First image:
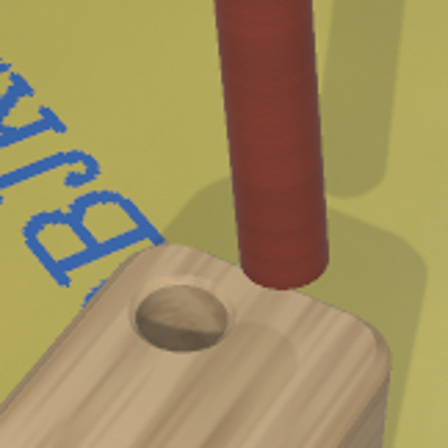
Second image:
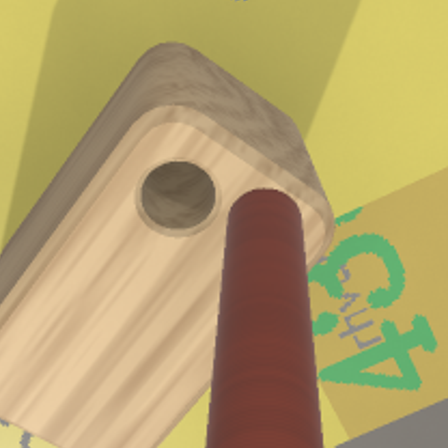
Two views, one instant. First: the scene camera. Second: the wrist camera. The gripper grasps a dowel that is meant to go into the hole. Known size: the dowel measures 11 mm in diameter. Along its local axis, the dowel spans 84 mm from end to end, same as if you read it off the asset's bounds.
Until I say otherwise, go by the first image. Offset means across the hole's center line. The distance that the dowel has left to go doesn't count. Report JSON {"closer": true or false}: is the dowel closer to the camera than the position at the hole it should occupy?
{"closer": false}
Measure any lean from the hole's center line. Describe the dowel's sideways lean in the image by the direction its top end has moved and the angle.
Left, 6°
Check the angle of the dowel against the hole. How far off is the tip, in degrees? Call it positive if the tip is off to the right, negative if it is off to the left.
+6°
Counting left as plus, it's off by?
-12 mm
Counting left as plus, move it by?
12 mm
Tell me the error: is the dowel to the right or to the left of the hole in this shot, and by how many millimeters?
To the right, 12 millimeters
